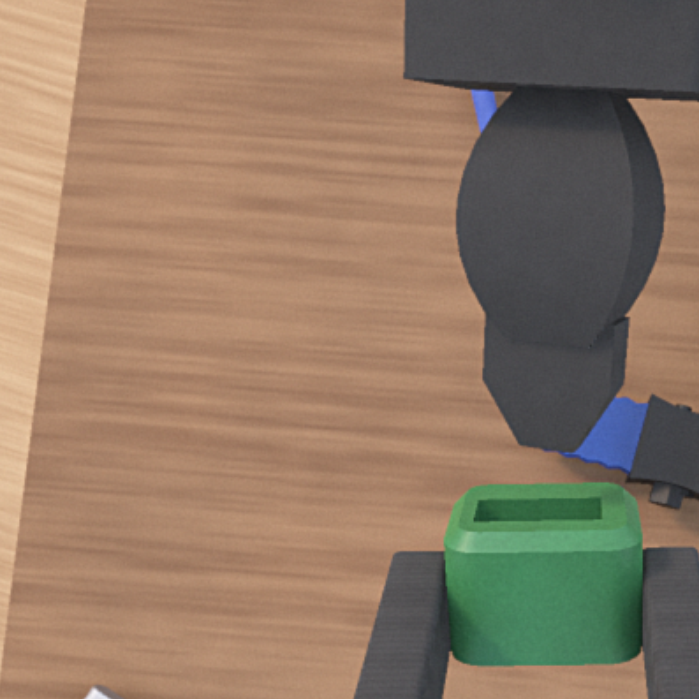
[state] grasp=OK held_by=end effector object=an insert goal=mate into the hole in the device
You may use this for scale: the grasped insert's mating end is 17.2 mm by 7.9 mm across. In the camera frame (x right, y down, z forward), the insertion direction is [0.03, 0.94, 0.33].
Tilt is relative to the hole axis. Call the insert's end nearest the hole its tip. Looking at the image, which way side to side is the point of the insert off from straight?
Left
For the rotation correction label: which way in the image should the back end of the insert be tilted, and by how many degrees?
Left, 5°
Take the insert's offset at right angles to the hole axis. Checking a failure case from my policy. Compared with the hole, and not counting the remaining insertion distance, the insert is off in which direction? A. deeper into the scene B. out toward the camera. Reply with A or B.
B
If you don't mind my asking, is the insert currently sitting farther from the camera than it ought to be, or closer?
closer
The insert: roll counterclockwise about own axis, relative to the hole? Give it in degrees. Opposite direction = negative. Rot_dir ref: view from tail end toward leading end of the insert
-17
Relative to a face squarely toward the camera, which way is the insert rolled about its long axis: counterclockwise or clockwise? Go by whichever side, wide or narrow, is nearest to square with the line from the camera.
Clockwise
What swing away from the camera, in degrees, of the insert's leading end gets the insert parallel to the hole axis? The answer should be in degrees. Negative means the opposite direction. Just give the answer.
+2
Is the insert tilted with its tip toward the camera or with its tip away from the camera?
It's tilted 2° with its tip toward the camera.
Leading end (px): [549, 446]
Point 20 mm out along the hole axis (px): [534, 369]
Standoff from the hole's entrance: 10 mm
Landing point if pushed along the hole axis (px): [551, 513]
